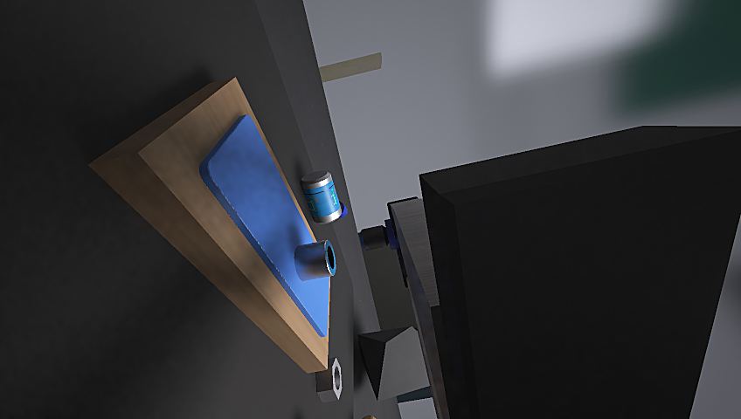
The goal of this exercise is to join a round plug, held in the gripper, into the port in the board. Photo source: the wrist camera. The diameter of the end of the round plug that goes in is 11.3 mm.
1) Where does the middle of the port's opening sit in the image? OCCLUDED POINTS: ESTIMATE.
(330, 257)
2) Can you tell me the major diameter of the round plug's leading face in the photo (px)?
15 px
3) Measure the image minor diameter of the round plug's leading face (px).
2 px
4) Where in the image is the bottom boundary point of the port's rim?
(332, 269)
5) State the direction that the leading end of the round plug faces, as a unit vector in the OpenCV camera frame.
[-0.98, 0.21, 0.05]
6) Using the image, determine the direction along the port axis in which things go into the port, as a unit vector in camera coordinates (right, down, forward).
[-0.98, 0.21, 0.05]
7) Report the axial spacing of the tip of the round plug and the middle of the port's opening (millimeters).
15 mm
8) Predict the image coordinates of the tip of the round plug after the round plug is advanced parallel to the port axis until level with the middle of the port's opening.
(332, 246)
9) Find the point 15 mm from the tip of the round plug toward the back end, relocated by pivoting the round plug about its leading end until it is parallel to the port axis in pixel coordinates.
(389, 234)
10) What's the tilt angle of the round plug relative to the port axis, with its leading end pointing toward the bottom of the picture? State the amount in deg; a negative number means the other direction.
0.0
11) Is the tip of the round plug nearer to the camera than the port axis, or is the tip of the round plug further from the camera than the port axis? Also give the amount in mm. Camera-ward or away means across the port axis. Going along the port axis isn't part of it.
further, 8 mm
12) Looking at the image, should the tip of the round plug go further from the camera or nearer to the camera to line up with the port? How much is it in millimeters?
nearer, 8 mm
